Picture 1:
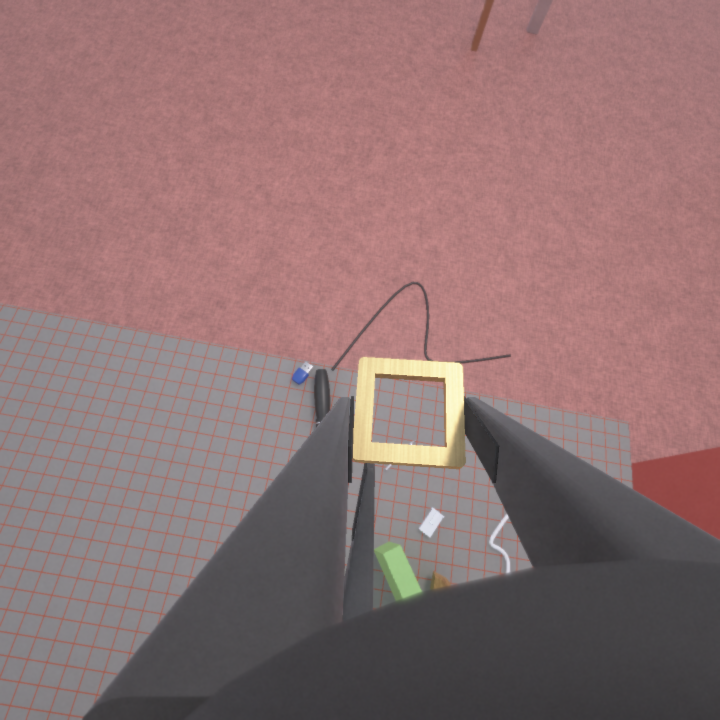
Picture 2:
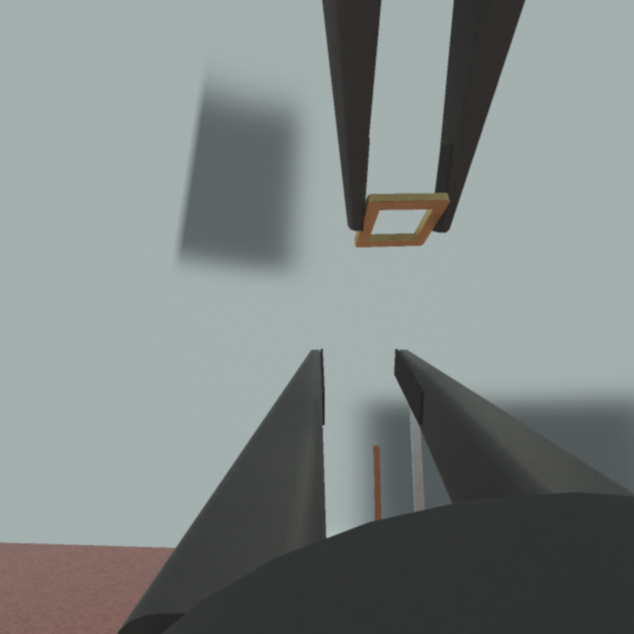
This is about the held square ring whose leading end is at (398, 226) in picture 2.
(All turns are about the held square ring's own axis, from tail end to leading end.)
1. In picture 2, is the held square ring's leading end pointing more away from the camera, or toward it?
toward
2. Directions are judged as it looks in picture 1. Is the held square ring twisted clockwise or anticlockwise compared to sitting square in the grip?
clockwise
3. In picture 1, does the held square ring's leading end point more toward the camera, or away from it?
away
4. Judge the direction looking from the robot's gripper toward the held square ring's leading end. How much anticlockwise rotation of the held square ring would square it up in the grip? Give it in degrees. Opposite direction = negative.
4
